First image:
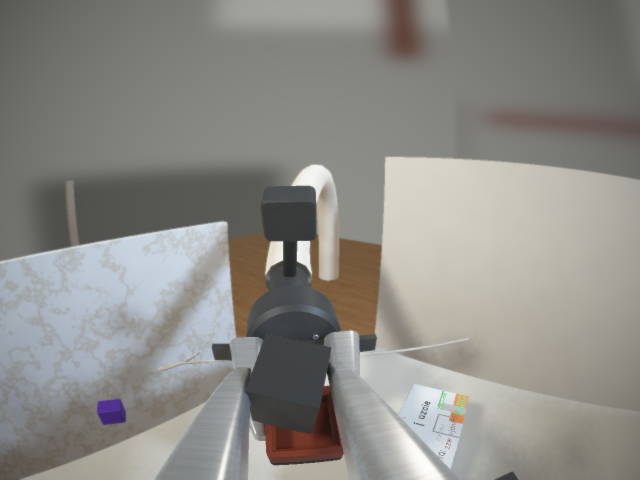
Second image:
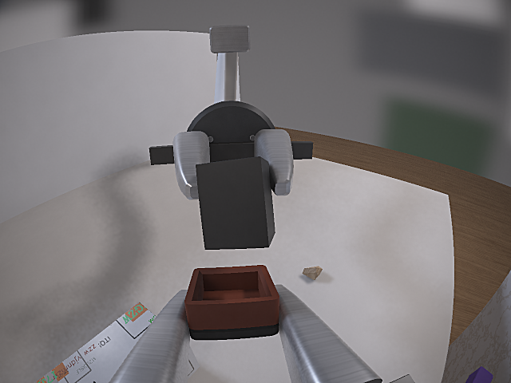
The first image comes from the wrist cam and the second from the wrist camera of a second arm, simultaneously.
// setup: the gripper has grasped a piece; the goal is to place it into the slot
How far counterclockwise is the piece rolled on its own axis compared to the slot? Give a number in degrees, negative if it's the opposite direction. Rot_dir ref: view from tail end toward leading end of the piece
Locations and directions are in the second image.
-17
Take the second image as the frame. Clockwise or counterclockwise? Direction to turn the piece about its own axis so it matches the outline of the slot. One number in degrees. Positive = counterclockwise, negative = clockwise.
+17
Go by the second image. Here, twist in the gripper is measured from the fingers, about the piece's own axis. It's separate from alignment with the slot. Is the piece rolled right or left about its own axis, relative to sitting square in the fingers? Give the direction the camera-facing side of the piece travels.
left
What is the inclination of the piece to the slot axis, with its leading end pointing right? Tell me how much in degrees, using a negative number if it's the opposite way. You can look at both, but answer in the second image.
+3
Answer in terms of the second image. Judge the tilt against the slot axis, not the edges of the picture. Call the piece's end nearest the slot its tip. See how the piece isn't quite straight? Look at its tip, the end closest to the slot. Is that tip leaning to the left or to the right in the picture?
Right
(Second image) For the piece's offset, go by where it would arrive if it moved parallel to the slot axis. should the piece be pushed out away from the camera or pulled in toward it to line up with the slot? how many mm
pushed out away from the camera, 2 mm
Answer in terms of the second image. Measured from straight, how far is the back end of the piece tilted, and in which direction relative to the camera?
3°, away from the camera
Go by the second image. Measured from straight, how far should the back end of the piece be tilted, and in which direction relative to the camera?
3°, toward the camera
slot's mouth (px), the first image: (303, 420)
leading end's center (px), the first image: (288, 402)
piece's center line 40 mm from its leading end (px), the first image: (290, 369)
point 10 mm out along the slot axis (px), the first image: (303, 414)
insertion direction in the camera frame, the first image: [-0.02, 0.82, 0.57]
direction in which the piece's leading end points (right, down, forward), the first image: [-0.08, 0.79, 0.61]
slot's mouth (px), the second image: (230, 282)
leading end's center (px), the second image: (243, 241)
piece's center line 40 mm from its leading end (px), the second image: (235, 163)
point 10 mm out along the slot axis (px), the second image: (229, 265)
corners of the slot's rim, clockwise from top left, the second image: (202, 271), (257, 268), (267, 294), (196, 298)
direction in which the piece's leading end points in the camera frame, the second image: [0.10, 0.99, 0.03]
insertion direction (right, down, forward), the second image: [0.04, 1.00, 0.08]
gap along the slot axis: 24 mm
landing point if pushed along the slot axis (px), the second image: (245, 282)
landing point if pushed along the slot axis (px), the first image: (290, 418)
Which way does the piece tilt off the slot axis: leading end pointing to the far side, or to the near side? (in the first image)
far side
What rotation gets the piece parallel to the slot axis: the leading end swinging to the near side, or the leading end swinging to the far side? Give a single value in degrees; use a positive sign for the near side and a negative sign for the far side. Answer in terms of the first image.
+3
